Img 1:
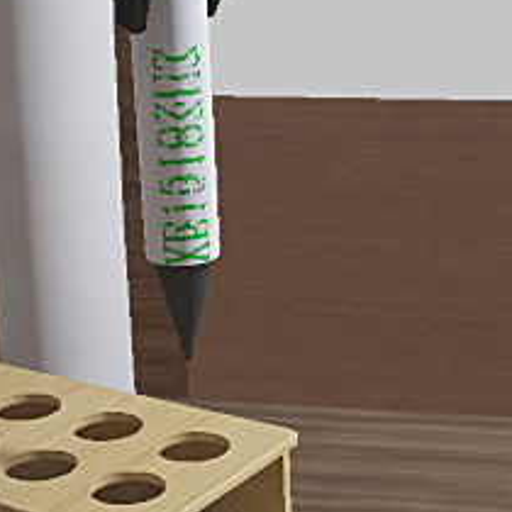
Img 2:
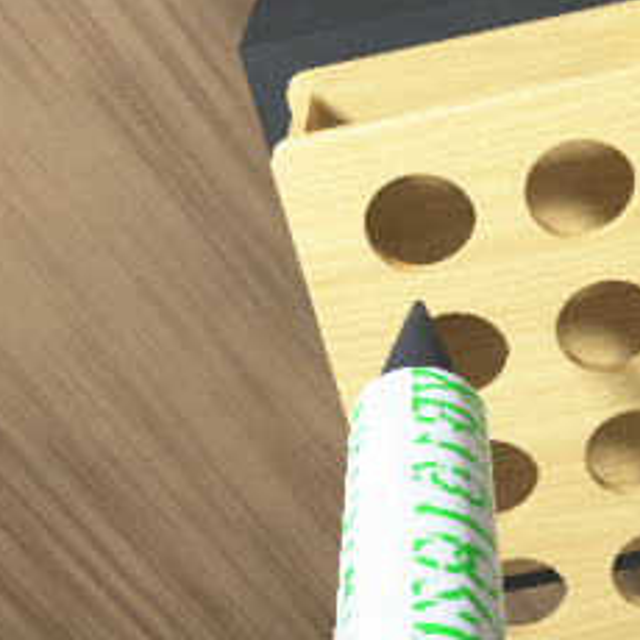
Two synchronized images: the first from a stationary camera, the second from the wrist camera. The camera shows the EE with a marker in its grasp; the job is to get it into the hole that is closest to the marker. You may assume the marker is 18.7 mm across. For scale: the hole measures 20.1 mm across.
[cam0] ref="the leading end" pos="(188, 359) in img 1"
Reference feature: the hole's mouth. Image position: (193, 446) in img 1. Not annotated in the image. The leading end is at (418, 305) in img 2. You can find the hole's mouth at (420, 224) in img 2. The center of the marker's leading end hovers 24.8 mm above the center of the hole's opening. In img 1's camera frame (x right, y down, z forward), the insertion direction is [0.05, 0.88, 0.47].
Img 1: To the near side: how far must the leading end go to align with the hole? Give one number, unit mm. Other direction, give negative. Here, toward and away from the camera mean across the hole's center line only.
0.3

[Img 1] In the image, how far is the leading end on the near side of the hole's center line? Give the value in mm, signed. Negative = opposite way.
-0.3

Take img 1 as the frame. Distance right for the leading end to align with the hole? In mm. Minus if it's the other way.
-0.3

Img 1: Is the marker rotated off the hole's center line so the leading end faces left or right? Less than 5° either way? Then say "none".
none

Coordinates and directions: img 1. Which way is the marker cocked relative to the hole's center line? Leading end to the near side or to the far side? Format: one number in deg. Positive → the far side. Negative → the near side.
0
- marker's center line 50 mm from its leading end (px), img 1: (177, 169)
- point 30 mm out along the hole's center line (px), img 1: (186, 340)
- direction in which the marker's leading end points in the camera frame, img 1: [0.05, 0.88, 0.47]
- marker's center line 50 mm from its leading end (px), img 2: (420, 545)
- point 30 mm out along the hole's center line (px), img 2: (421, 324)
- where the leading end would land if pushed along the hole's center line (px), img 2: (418, 224)
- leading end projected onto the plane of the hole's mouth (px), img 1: (194, 446)
